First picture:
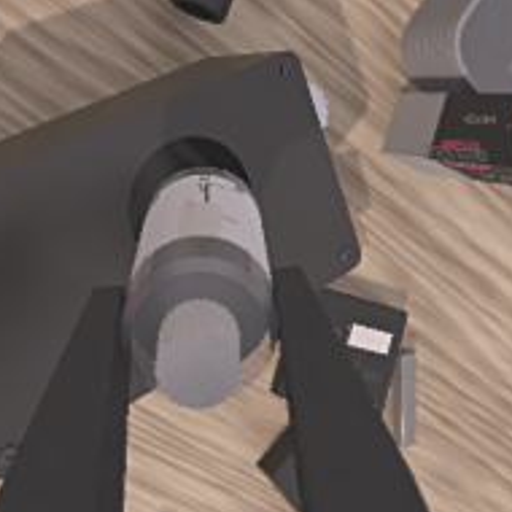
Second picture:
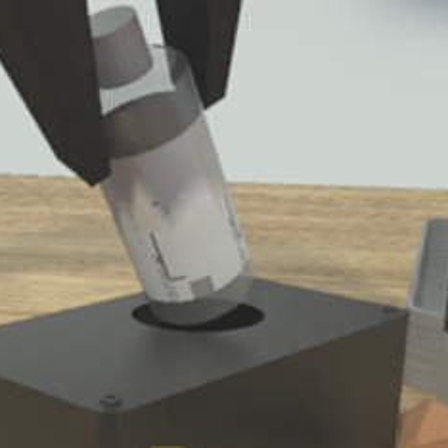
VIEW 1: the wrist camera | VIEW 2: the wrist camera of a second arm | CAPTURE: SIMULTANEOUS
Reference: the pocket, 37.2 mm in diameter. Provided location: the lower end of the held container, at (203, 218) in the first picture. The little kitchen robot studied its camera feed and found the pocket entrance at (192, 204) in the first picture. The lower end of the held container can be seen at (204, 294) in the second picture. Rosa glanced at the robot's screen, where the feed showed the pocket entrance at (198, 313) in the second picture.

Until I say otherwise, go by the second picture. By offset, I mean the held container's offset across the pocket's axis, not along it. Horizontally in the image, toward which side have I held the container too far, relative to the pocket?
The right.
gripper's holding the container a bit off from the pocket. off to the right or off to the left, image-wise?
to the right
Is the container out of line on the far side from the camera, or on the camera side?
On the camera side, 2.6 mm.
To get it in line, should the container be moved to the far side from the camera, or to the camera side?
To the far side from the camera, 2.6 mm.
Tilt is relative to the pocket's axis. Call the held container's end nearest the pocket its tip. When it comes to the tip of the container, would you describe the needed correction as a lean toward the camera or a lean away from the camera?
Toward
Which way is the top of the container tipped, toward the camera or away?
toward
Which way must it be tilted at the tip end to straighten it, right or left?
left
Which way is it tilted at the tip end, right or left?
right
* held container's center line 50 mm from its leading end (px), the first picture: (200, 302)
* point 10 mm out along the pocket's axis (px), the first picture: (208, 209)
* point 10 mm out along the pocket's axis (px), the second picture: (198, 278)
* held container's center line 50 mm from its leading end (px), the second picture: (143, 129)
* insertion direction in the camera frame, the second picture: [-0.02, 0.92, 0.39]
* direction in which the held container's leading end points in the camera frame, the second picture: [0.29, 0.67, 0.68]
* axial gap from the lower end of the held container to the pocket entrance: 6.3 mm
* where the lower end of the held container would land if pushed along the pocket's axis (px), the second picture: (203, 316)
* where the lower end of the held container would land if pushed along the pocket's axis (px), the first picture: (193, 215)
